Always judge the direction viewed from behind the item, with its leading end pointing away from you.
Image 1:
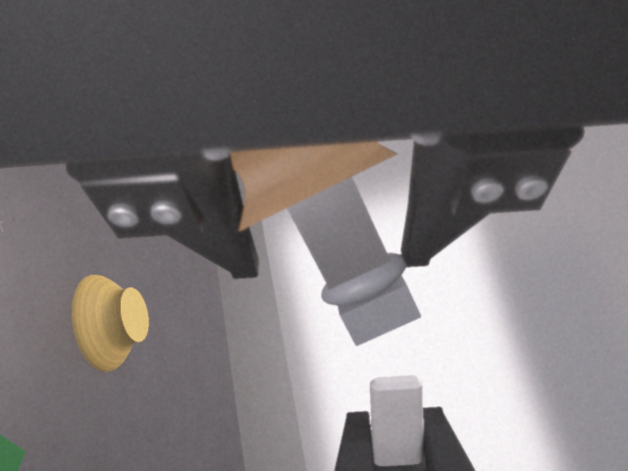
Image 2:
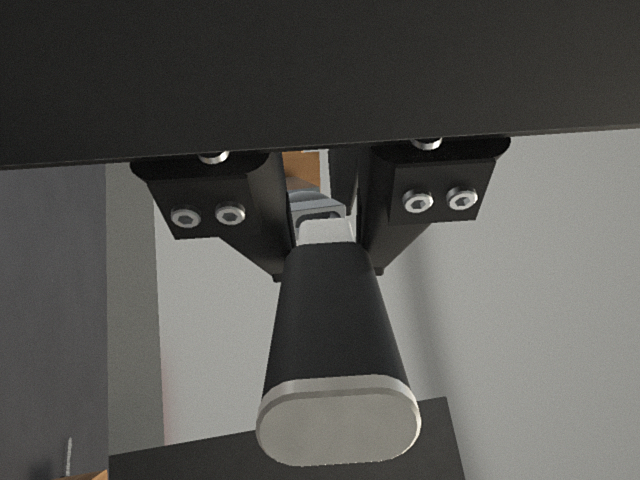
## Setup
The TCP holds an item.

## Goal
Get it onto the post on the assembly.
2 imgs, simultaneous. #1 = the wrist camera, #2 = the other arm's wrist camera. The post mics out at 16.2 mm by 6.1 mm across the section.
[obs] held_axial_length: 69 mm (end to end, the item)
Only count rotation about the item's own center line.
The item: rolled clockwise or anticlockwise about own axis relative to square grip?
anticlockwise
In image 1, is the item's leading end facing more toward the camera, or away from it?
away
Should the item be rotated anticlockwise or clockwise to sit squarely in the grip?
clockwise
